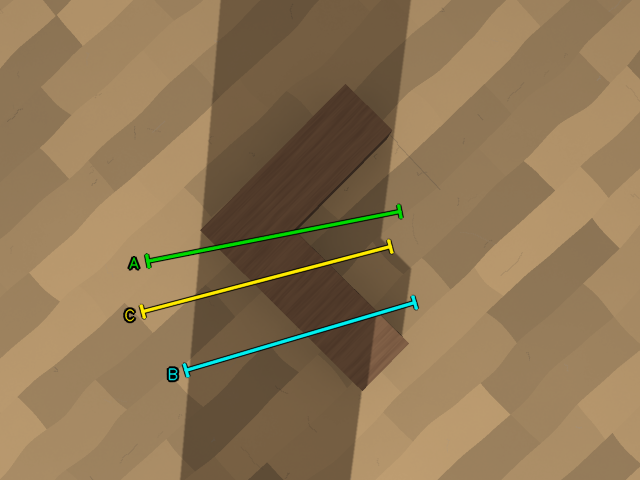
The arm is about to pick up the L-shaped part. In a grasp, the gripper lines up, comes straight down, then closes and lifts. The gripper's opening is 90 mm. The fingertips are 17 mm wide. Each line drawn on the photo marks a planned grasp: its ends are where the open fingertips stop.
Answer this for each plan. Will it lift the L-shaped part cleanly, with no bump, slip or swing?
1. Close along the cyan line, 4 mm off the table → Yes.
